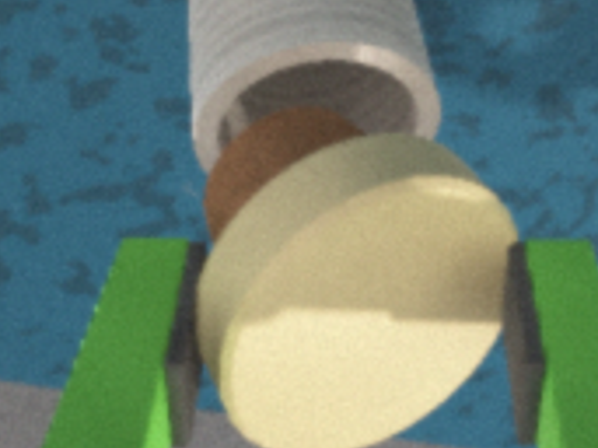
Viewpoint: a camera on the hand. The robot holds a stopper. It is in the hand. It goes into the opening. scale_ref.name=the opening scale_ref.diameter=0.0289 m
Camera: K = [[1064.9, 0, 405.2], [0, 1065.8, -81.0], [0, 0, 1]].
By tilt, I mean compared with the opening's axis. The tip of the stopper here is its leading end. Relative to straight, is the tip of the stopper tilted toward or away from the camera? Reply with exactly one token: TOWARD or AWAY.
AWAY
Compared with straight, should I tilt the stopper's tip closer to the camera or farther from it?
Closer to the camera.
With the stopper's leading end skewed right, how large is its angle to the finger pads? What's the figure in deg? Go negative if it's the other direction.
-27
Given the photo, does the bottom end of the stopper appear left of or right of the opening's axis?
Left
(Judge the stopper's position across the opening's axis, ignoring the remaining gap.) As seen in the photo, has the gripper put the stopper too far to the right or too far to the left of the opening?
It has put it too far to the left.
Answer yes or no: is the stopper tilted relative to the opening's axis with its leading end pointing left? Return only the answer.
Yes
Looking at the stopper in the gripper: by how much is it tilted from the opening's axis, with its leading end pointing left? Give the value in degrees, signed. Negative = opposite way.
19
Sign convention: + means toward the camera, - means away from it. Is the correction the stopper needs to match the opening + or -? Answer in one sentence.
The correction is +.
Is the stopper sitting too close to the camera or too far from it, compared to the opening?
Too far
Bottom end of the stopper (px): [285, 180]
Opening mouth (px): [319, 130]
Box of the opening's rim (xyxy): [218, 59, 417, 193]
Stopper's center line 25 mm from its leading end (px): [365, 299]
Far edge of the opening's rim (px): [326, 191]
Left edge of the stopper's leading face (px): [204, 212]
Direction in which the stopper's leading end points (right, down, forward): [-0.48, -0.37, 0.80]
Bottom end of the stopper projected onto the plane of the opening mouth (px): [281, 143]
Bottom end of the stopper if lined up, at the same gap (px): [324, 167]
